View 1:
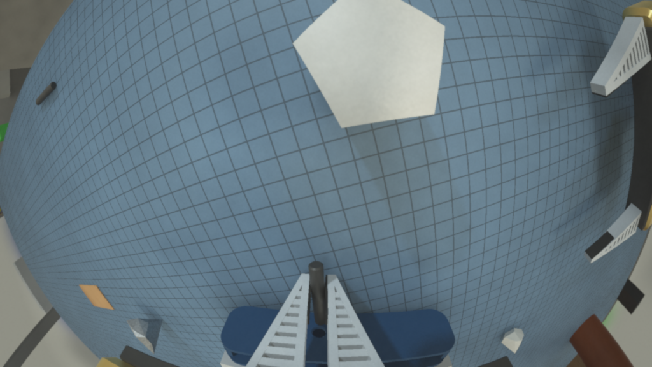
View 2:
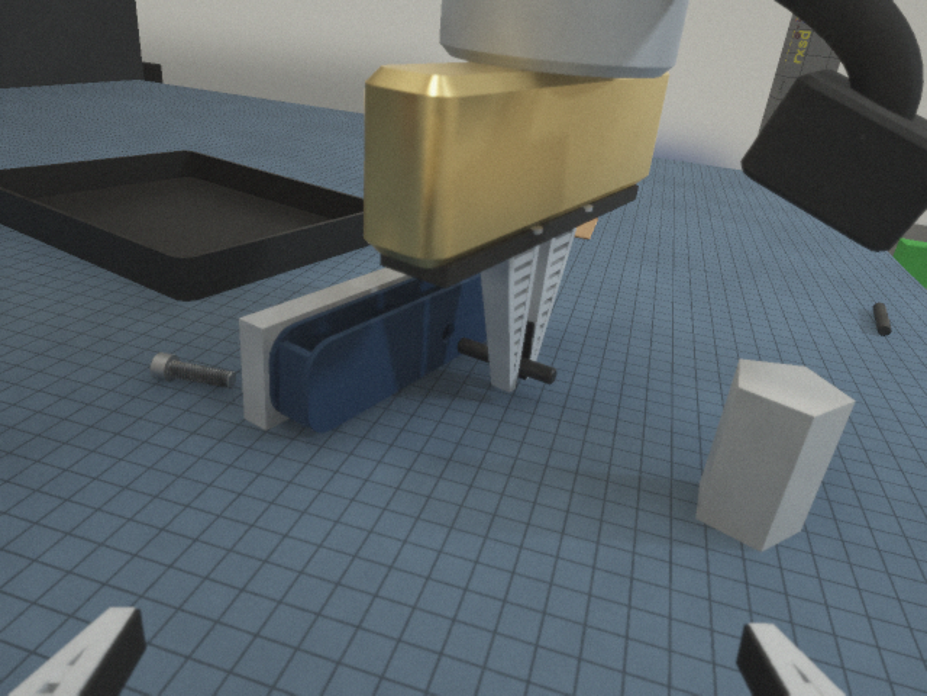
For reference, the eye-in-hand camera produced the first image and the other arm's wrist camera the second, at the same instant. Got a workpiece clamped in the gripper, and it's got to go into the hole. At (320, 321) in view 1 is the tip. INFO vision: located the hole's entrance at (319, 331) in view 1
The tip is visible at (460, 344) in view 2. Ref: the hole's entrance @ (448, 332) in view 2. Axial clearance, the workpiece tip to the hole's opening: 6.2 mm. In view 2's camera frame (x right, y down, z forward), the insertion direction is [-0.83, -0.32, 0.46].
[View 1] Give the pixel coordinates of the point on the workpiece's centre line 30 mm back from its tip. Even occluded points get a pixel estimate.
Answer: (317, 278)

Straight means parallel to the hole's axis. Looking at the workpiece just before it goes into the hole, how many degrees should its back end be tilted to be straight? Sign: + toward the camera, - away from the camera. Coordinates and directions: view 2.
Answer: +3°

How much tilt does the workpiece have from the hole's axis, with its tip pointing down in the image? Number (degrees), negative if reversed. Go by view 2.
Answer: 2

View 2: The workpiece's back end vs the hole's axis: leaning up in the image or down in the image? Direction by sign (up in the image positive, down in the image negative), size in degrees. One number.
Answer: 2

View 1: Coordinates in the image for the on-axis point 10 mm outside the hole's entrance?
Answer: (319, 320)

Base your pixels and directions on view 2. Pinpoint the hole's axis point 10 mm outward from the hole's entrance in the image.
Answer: (470, 341)

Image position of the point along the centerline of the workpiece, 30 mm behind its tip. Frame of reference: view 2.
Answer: (533, 369)

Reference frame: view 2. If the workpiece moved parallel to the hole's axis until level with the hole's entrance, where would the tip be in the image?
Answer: (446, 339)

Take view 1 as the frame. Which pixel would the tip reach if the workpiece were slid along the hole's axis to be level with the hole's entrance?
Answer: (320, 328)

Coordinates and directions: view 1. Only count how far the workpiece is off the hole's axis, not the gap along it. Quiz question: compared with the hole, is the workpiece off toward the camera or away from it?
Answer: Away from it

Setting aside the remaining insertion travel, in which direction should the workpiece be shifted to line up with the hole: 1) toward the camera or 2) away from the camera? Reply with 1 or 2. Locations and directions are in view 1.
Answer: 1

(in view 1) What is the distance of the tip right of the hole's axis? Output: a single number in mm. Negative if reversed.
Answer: 1
